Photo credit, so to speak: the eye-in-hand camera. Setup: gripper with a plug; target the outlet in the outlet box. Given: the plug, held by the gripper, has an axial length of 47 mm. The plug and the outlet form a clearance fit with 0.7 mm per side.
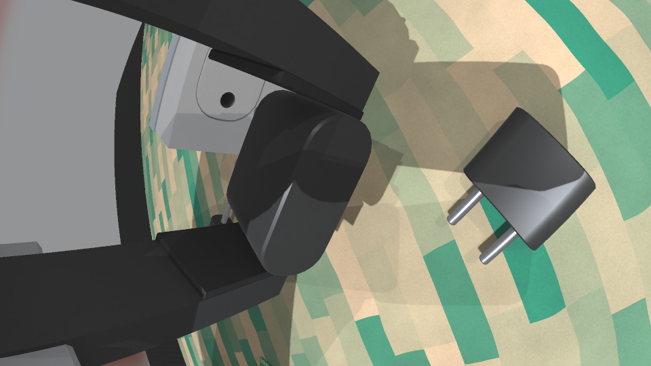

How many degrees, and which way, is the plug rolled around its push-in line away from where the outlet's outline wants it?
4.0° clockwise.

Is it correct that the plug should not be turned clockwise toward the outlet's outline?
Yes

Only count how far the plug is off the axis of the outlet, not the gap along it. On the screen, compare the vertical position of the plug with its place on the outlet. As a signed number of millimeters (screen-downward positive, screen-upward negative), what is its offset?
+17.1 mm

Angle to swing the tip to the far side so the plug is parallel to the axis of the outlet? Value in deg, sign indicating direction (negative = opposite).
-12.6

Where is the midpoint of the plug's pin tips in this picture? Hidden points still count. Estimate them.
[249, 137]

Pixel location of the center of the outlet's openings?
[235, 77]

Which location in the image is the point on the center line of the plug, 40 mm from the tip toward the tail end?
[302, 189]

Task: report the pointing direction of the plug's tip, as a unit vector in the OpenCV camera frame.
[-0.51, -0.42, 0.75]

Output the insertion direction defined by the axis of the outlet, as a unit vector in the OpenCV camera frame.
[-0.67, -0.44, 0.59]

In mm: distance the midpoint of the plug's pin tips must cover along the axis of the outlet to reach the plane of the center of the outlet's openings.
22.7 mm

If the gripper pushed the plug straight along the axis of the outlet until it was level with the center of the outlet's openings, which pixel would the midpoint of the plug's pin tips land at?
[222, 119]

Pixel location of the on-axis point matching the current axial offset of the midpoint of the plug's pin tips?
[265, 88]

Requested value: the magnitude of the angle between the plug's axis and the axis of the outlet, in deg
12.9°
